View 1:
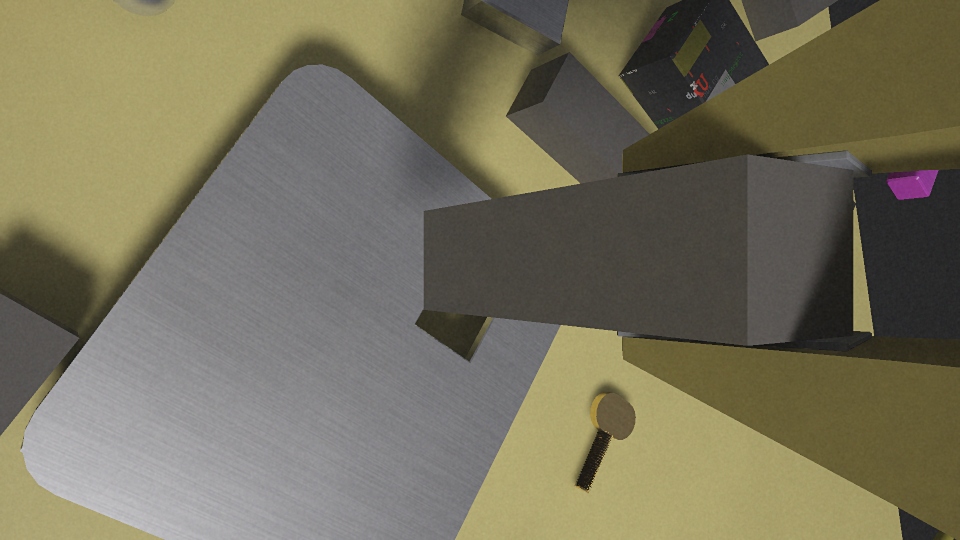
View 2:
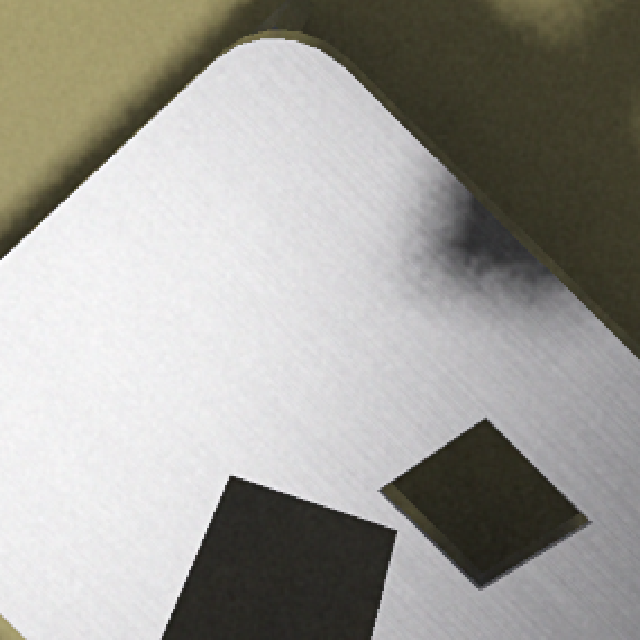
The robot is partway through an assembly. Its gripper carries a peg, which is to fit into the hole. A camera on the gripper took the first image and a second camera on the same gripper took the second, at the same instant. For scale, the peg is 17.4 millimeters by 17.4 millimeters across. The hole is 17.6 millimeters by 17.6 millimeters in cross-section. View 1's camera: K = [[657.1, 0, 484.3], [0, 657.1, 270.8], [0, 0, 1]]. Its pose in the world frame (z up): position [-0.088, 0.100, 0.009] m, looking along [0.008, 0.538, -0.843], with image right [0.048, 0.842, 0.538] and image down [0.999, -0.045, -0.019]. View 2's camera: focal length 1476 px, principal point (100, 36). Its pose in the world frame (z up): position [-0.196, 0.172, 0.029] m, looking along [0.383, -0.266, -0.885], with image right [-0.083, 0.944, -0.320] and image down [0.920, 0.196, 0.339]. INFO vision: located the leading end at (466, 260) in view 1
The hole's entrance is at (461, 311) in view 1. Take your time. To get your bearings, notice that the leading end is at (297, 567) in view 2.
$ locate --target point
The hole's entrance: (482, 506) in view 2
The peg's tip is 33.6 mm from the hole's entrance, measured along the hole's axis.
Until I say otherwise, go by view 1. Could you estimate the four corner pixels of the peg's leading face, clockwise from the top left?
(423, 210), (506, 215), (506, 306), (423, 309)
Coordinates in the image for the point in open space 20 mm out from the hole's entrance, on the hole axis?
(508, 315)
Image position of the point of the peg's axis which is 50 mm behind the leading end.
(678, 255)
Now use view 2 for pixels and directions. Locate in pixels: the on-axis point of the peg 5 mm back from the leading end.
(286, 600)
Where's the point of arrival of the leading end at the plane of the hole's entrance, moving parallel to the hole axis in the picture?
(352, 387)
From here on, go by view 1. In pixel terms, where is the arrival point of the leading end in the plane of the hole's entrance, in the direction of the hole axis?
(390, 265)
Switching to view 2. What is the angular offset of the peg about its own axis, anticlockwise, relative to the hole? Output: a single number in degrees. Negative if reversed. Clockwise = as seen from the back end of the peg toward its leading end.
34
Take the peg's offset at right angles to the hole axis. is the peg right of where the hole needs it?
no
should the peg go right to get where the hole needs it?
yes
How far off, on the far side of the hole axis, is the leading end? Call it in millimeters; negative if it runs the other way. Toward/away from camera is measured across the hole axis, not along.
-11.7
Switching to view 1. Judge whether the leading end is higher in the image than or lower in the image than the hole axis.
Higher
